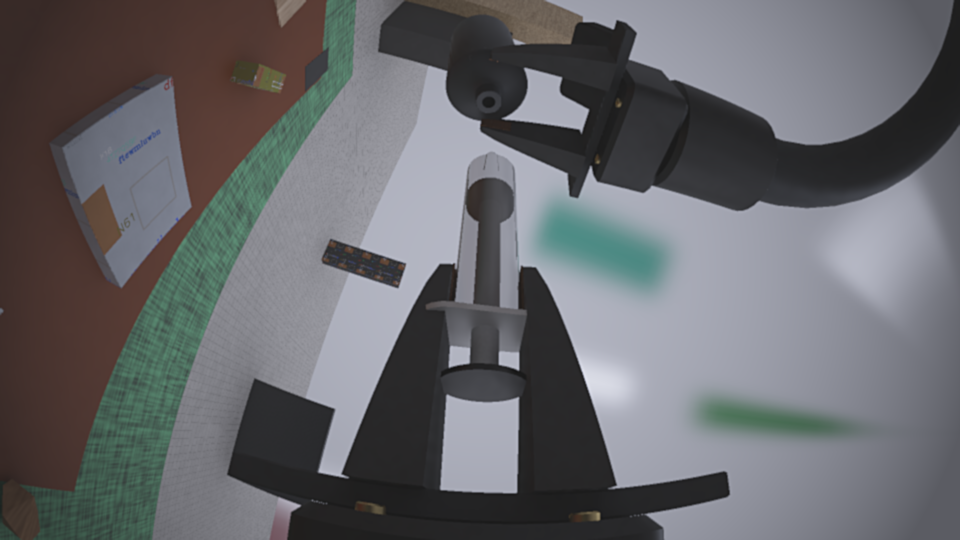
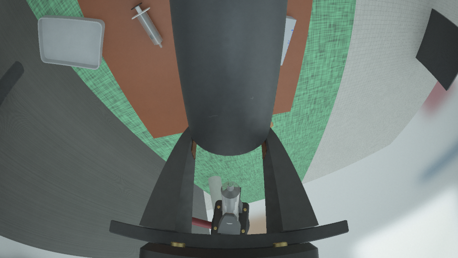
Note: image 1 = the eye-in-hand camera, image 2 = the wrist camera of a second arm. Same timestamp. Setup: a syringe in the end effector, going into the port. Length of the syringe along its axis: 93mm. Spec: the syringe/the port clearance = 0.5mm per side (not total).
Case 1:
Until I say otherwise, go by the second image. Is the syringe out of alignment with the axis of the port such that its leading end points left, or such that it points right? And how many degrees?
0°
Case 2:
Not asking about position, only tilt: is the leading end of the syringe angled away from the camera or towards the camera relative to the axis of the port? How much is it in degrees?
4° towards
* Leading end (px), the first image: (491, 156)
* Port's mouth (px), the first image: (488, 102)
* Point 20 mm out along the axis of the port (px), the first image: (490, 120)
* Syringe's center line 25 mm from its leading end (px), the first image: (490, 196)
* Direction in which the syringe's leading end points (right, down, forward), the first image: [0.04, -0.78, 0.63]
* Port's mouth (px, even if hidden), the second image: (229, 148)
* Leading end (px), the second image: (230, 184)
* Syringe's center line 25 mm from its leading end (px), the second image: (230, 195)
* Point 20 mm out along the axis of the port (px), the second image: (229, 166)
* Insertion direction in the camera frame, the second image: [-0.01, -0.74, -0.68]
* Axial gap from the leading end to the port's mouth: 49 mm
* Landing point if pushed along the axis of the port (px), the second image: (230, 146)
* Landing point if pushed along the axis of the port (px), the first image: (486, 103)
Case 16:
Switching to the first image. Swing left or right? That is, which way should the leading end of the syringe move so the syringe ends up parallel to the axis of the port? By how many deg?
4° left
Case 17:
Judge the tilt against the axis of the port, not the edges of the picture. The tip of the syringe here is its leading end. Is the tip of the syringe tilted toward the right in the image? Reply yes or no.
yes
